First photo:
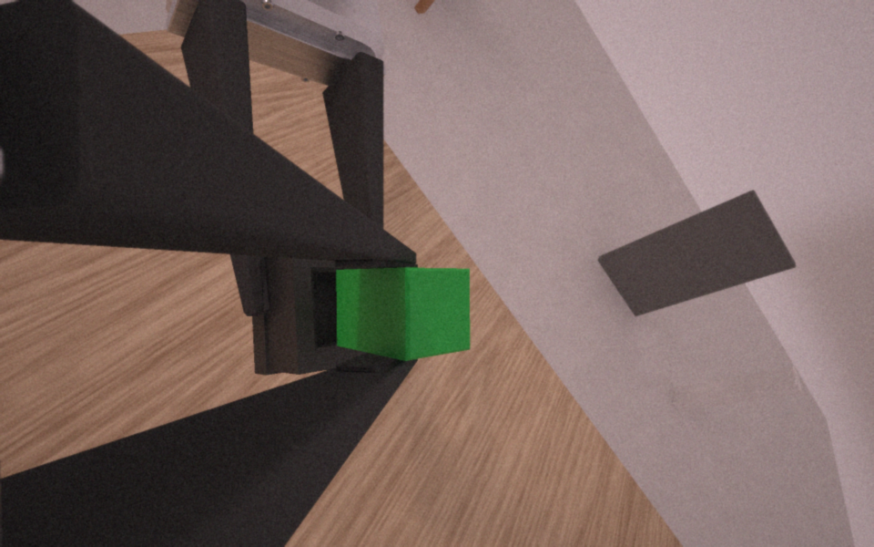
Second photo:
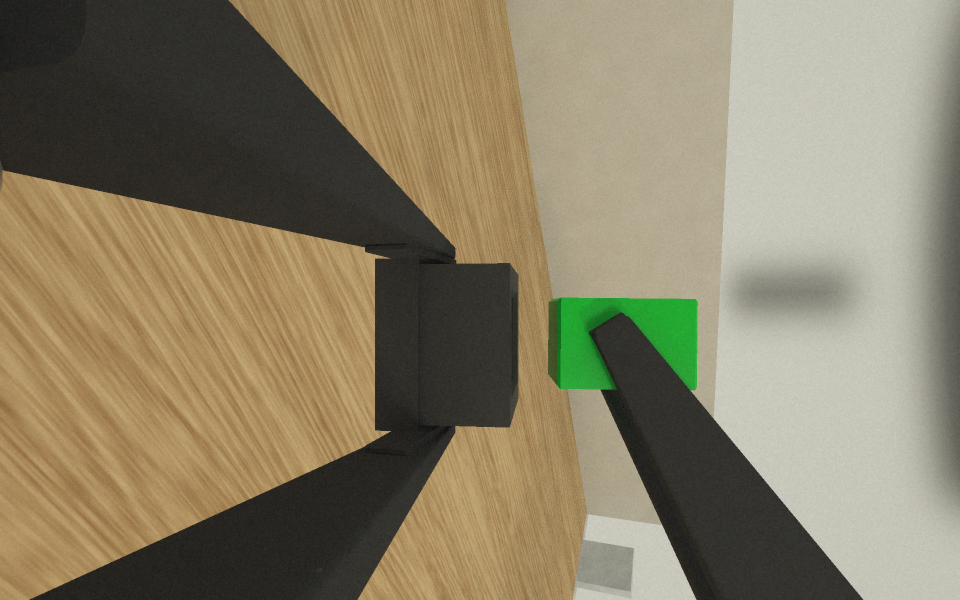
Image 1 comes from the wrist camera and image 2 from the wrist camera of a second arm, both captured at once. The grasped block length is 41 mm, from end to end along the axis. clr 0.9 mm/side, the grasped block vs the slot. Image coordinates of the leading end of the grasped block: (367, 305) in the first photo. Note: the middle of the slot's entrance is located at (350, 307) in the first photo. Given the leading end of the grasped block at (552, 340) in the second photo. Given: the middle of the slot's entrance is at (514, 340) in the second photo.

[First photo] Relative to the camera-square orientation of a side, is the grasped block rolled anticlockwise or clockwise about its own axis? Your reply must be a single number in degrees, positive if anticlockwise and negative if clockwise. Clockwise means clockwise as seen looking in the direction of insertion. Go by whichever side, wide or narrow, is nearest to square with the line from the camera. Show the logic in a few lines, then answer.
Across its tip, its midline runs from (367, 272) to (367, 339)
Square to the camera, that would run from (370, 272) to (364, 339)
So it's rolled about 7° anticlockwise
So: 7
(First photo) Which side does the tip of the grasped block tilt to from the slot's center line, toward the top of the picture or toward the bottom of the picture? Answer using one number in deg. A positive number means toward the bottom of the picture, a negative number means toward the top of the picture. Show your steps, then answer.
Tip at (367, 305)
30 mm back along its center line: (419, 309)
If it were straight, that would be at (419, 300)
The difference has a component of 9.1 px toward the bottom of the picture
At about 3.11 px/mm, that's 9.1 / 3.11 = 2.9 mm
Its back end leans asin(2.9 / 30) = 6° that way, so its tip points toward the top of the picture
So: -6
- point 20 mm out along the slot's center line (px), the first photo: (380, 304)
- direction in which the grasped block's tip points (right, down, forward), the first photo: [-0.69, -0.01, 0.73]
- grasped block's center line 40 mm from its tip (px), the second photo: (678, 341)
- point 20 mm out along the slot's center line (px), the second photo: (578, 340)
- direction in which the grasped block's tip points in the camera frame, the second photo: [-1.00, -0.01, 0.02]
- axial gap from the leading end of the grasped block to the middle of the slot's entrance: 11.9 mm
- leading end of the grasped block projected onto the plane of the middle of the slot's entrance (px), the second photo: (514, 340)
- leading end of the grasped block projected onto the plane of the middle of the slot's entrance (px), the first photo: (350, 307)
